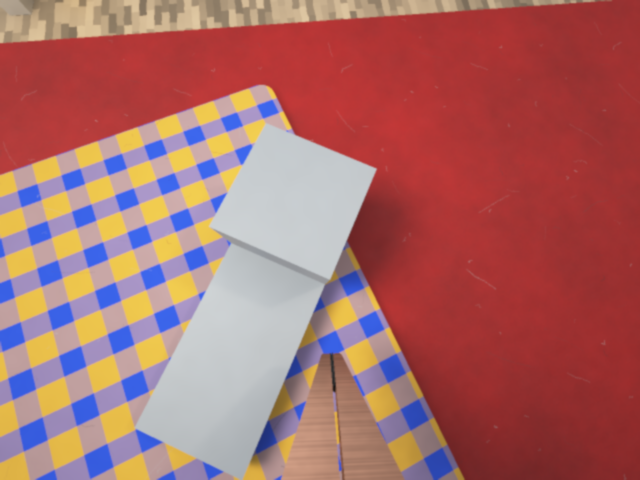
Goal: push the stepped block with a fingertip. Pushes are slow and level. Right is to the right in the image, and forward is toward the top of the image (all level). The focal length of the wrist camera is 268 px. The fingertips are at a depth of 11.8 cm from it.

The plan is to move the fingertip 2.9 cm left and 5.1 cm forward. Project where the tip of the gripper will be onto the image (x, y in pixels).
(269, 243)

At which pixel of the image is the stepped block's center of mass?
(279, 256)

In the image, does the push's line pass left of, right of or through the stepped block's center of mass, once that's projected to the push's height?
Through it

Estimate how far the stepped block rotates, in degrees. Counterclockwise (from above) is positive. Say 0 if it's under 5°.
0

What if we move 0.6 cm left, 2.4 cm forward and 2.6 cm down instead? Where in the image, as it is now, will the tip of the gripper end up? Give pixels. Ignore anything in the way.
(315, 299)

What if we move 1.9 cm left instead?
(287, 356)

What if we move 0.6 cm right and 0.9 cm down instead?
(342, 352)

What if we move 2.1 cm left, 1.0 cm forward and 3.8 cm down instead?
(290, 324)
